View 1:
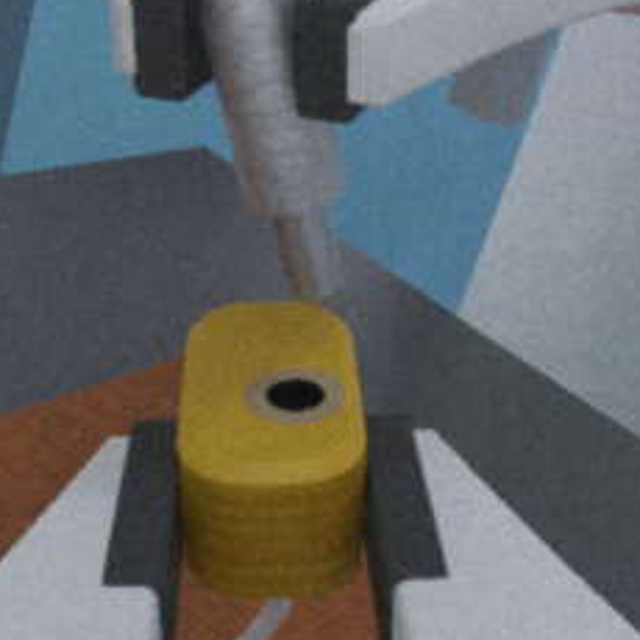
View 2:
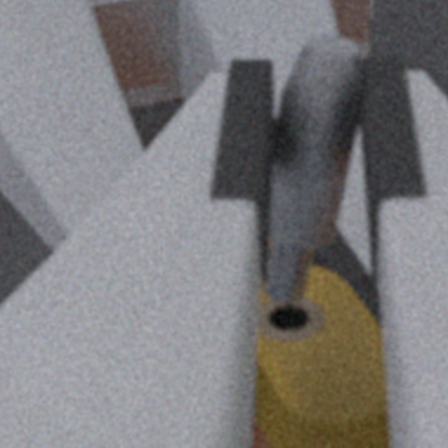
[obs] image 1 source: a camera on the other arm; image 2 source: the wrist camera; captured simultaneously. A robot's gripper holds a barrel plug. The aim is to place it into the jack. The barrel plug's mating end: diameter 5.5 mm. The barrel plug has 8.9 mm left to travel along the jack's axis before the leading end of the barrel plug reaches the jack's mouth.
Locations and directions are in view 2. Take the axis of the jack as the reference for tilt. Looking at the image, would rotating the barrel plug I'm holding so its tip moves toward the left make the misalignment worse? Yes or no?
Yes

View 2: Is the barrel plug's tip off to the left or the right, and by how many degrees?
The left, 11°

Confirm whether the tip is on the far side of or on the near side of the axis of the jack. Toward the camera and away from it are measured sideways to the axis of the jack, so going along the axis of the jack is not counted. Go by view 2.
near side

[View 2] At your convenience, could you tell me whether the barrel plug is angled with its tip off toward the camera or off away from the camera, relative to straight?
Toward

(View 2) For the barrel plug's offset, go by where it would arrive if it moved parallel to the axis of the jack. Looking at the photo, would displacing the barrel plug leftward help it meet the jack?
No

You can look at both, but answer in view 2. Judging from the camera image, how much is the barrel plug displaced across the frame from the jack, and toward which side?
0.6 mm toward the left
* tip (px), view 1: (318, 292)
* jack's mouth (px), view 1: (295, 395)
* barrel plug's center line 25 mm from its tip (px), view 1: (263, 54)
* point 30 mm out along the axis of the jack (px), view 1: (291, 108)
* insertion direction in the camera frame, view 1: [0.02, 0.94, 0.35]
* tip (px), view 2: (283, 295)
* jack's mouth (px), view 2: (288, 318)
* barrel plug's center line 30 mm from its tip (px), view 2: (323, 93)
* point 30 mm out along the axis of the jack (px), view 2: (283, 139)
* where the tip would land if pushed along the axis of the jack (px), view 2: (284, 343)
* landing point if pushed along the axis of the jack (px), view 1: (318, 368)

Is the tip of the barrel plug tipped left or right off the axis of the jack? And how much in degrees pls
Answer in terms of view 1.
right, 11 degrees

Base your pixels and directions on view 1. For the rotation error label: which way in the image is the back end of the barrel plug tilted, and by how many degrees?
Left, 11°
